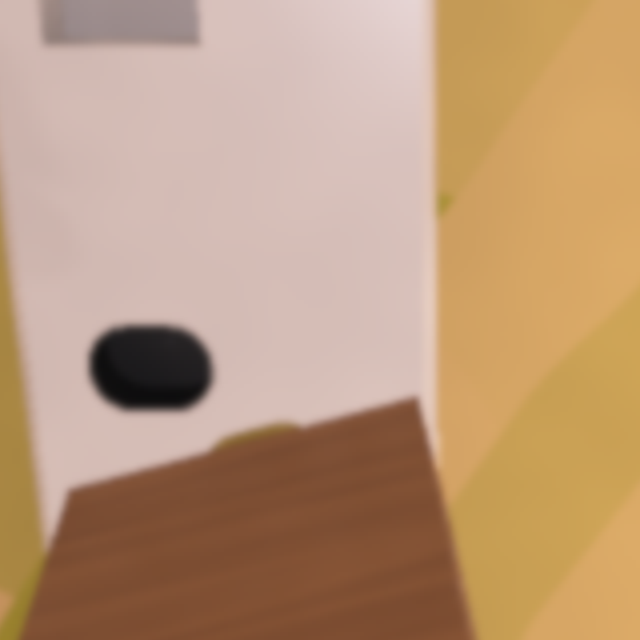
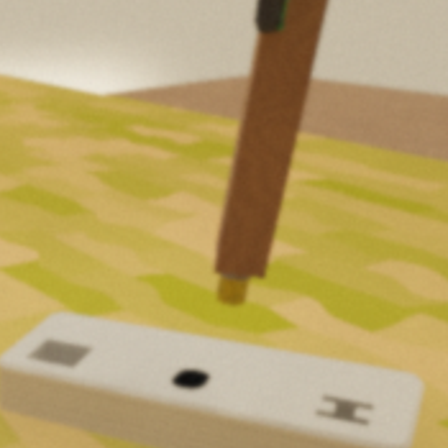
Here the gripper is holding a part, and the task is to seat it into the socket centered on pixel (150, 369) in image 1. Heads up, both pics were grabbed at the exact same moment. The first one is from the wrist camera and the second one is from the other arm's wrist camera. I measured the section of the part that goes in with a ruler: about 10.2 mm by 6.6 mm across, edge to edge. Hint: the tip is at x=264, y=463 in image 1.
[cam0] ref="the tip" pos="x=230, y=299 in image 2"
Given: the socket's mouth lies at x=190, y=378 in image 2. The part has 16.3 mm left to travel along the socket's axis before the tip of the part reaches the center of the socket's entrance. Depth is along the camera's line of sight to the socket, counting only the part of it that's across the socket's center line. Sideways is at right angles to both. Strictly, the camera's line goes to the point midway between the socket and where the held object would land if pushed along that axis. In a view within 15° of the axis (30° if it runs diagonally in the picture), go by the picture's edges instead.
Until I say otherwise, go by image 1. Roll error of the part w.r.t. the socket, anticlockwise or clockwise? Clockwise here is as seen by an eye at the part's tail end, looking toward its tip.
Anticlockwise
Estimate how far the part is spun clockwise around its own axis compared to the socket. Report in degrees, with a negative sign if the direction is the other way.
-13.9
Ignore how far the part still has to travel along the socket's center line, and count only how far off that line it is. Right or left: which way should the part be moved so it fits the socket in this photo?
left
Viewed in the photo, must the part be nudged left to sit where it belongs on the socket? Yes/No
Yes
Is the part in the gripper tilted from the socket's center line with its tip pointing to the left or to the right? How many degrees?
5.3 deg left
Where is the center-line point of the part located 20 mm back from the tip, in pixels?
x=260, y=557
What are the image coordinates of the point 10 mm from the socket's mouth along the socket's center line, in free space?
x=131, y=399
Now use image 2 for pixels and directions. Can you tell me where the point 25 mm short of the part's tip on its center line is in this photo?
x=253, y=188
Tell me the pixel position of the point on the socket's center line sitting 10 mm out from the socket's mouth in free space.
x=196, y=339
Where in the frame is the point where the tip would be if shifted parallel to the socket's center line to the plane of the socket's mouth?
x=220, y=362
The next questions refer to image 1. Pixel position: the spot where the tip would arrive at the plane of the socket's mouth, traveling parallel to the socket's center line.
x=282, y=409
